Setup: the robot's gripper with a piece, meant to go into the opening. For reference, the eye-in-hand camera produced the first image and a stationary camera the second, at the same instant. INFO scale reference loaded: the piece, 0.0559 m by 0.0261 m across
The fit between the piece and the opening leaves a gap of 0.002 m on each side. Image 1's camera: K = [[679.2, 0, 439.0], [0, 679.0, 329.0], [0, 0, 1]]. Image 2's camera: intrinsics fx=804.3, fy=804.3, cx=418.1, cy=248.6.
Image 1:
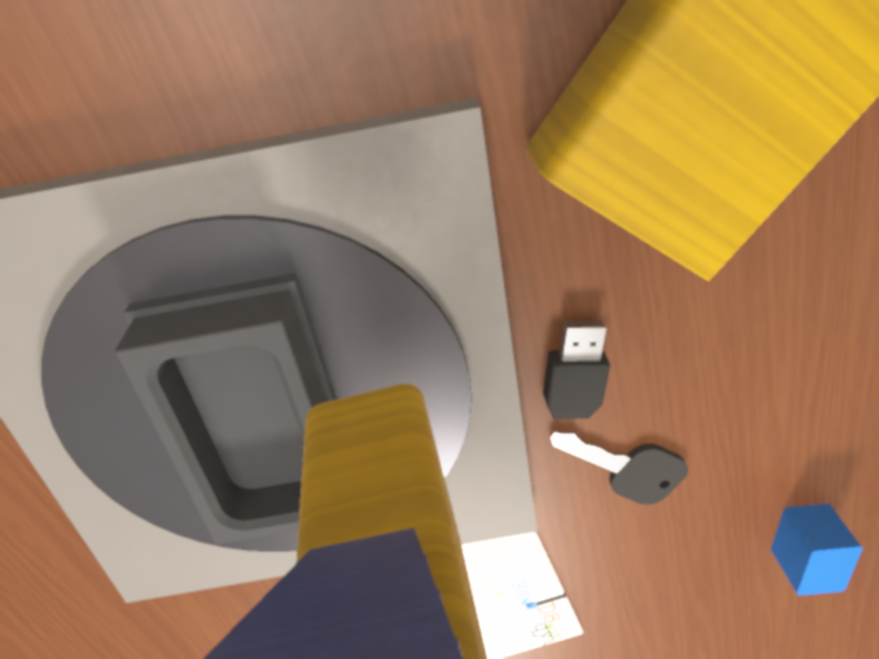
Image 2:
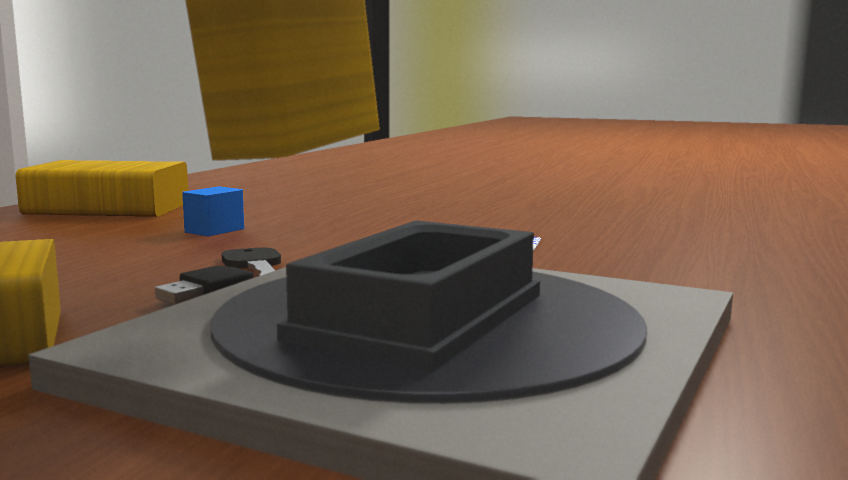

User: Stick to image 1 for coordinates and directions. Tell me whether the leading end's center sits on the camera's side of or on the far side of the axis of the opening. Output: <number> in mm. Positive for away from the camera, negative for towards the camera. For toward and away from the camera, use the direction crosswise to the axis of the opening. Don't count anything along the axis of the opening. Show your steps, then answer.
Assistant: Image 1: leading end at [390, 491], opening at [244, 445]
Image 2: leading end at [301, 143], opening at [421, 246]
Let g be the gap along the axis, d the offset away from image 1's camera, and s the offset to the right in image 1
s ≈ 37.1 mm
In image 1 it looks 3.9 mm out along the axis: 0.68 g + 0.73 d - 0.1 s = 3.9
In image 2 it looks 30.2 mm out along the axis: 0.98 g + 0.14 d + 0.15 s = 30.2
Solving: g = 27.3 mm, d = -15.0 mm
=> -15.0
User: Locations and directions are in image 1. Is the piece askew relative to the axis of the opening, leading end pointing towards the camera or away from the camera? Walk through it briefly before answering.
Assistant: Leading end at [390, 491]
10 mm back along its center line: [393, 521]
If it were straight, that would be at [390, 524]
The difference has a component of 3.4 px towards the camera
At about 3.21 px/mm, that's 3.4 / 3.21 = 1.1 mm
Its rear end leans asin(1.1 / 10) = 6° that way, so its leading end points away from the camera
=> Away
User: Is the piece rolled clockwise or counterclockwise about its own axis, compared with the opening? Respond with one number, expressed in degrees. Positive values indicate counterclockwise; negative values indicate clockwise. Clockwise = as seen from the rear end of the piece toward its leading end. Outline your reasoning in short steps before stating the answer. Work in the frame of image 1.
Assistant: Across its leading end, its midline runs from [335, 505] to [444, 477]
Matched to the opening, that would run from [335, 504] to [444, 478]
So it's rolled about 1° counterclockwise
=> 1
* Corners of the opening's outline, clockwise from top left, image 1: [146, 366], [265, 345], [327, 511], [227, 529]
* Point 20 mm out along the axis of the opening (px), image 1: [230, 500]
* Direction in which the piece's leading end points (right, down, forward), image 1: [-0.14, -0.45, 0.88]
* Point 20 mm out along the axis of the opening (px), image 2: [422, 175]
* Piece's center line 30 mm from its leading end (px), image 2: [287, 39]
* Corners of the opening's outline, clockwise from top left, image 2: [317, 261], [422, 224], [509, 233], [420, 275]
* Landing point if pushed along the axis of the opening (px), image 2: [303, 233]
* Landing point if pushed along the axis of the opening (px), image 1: [389, 417]
